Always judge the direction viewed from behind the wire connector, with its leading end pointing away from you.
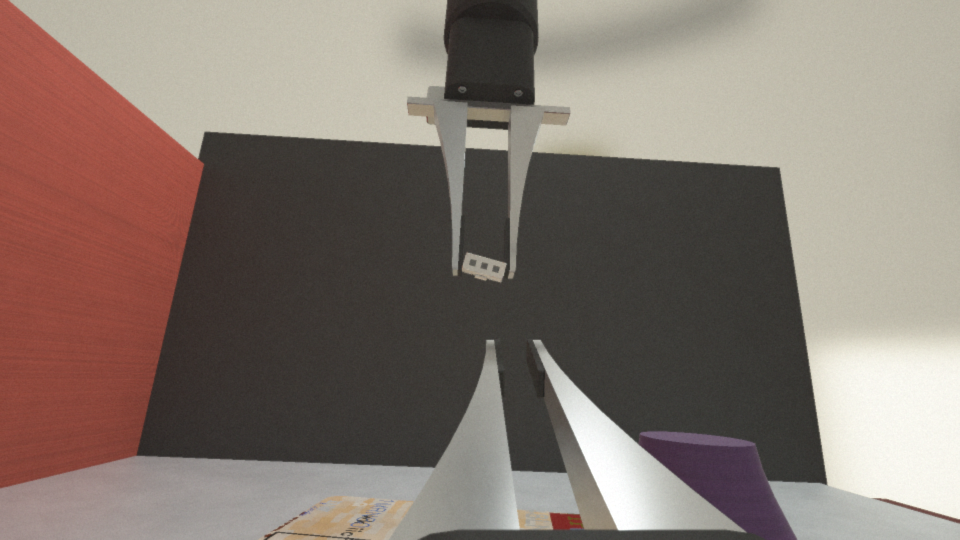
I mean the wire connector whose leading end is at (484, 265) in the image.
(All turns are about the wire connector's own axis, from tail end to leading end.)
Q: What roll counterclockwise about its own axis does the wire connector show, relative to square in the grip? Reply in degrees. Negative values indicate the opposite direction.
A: 12
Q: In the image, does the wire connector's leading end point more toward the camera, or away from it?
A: Toward
